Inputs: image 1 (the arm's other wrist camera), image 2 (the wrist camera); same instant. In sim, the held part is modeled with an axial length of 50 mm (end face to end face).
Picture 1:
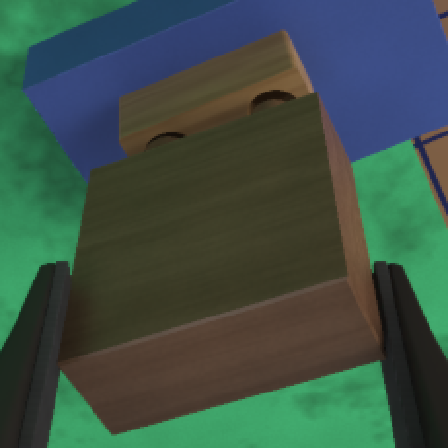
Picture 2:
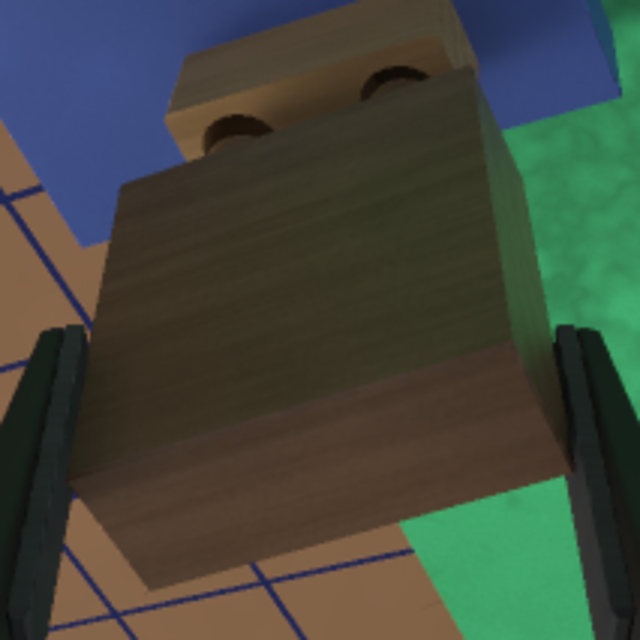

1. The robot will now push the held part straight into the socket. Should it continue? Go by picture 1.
Not yet. Tilt the held part's tail end 5° right, pivoting on its leading end. Then guide it straight in.
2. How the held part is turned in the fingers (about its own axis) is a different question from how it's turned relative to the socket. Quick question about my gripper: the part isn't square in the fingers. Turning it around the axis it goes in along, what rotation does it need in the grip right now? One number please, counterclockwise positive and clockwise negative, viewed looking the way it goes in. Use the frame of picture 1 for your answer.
-23°
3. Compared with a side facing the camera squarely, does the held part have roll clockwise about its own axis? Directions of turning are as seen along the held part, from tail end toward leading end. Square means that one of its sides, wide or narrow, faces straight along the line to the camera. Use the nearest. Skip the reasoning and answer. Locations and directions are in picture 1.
No
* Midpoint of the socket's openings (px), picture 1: [221, 132]
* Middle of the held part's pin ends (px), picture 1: [220, 135]
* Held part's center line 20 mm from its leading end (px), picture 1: [221, 211]
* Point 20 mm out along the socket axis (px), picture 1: [233, 207]
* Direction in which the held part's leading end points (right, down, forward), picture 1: [-0.01, -0.52, 0.86]
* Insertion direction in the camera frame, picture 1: [-0.10, -0.52, 0.85]
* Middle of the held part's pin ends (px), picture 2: [321, 133]
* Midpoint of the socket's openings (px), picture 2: [320, 124]
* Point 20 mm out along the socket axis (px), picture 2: [301, 236]
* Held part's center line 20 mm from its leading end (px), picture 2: [320, 248]
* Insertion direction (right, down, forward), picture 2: [0.10, -0.49, 0.86]
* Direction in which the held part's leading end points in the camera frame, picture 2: [0.01, -0.50, 0.87]
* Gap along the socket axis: 1 mm
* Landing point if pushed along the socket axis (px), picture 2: [322, 127]
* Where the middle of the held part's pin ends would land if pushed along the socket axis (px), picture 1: [219, 130]
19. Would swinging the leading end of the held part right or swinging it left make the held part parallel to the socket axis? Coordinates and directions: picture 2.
Right
